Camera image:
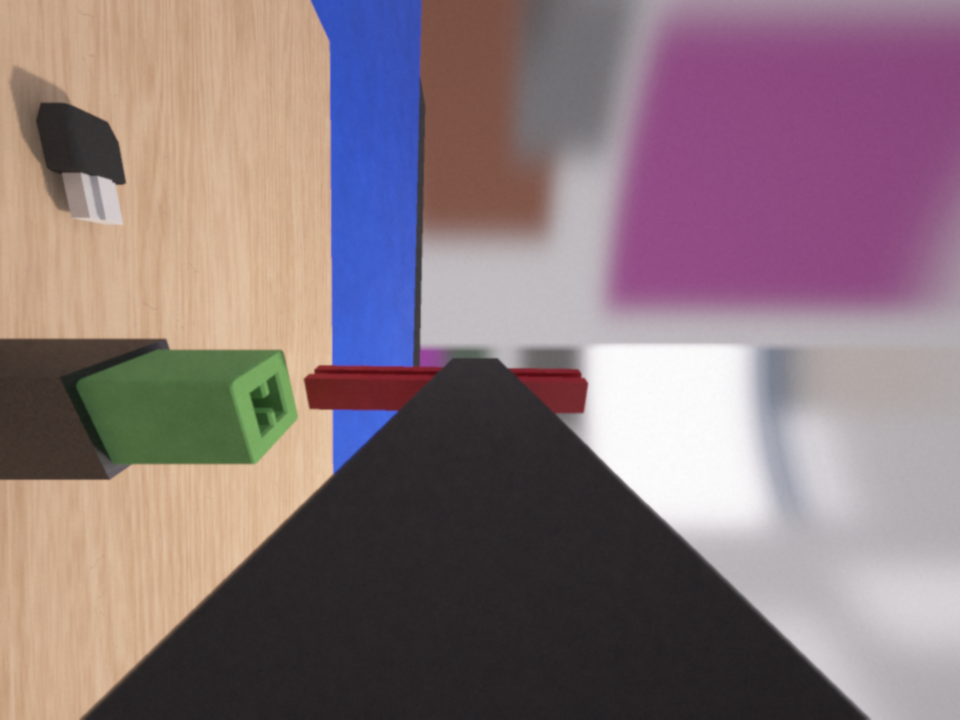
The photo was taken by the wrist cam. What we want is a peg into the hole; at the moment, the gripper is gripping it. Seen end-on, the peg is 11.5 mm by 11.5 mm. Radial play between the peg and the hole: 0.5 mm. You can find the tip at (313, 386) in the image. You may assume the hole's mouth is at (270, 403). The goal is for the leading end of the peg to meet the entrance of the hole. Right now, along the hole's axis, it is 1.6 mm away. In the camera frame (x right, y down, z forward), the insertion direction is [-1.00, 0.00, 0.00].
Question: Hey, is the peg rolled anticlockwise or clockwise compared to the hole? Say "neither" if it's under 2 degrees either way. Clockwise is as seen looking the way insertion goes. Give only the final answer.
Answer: neither
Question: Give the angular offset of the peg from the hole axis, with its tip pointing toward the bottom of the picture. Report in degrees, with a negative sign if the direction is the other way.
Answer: -1
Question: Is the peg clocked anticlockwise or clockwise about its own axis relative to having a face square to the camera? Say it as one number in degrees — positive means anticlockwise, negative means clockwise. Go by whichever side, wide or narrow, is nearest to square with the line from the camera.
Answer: 26
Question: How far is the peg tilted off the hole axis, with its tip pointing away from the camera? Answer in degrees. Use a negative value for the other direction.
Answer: 0
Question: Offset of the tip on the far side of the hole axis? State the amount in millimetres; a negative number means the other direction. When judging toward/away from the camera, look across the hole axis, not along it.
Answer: 21.9
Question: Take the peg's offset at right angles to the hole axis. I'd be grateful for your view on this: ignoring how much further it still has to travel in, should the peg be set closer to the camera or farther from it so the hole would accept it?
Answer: closer
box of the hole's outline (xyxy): [252, 374, 285, 434]
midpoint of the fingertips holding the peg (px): (475, 381)
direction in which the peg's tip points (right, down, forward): [-1.00, -0.01, 0.00]
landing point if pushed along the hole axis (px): (308, 386)
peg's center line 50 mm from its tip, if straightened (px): (458, 386)
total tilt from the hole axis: 1 degree
